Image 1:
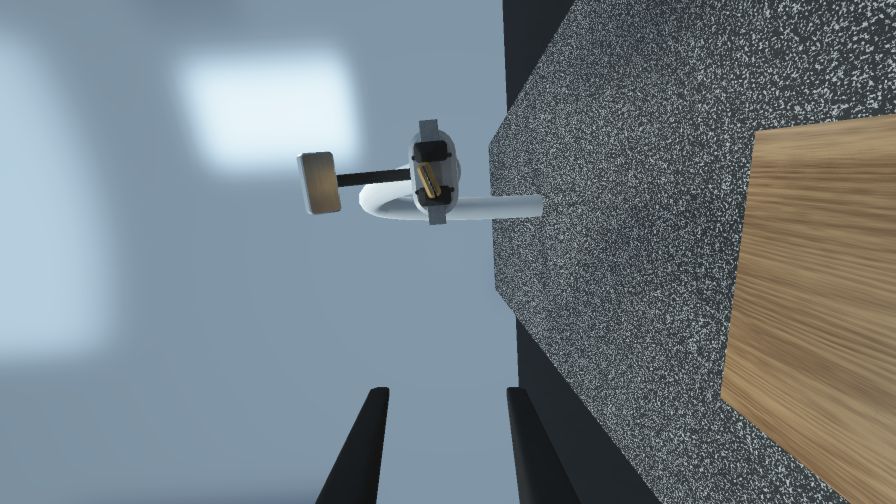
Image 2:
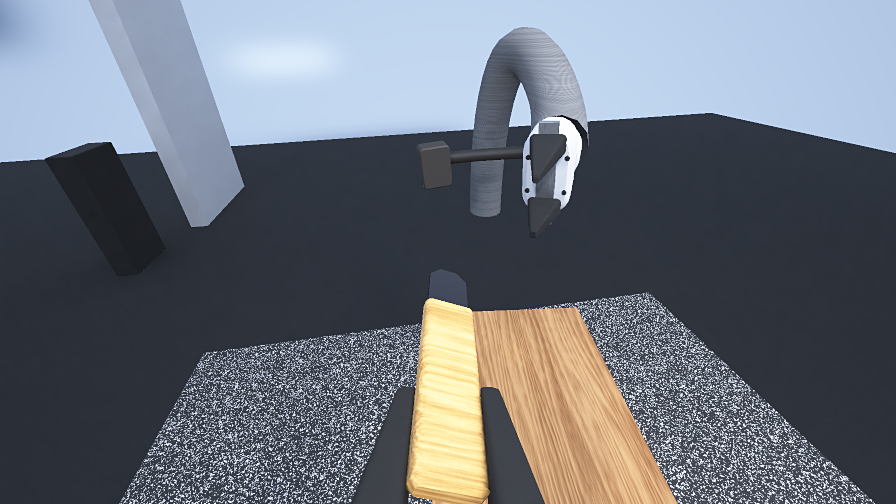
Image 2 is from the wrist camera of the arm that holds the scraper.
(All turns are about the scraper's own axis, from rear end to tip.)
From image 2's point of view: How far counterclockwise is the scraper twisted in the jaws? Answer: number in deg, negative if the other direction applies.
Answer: -18
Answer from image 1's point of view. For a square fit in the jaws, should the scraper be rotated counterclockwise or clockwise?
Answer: clockwise
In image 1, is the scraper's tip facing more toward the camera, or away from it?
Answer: toward
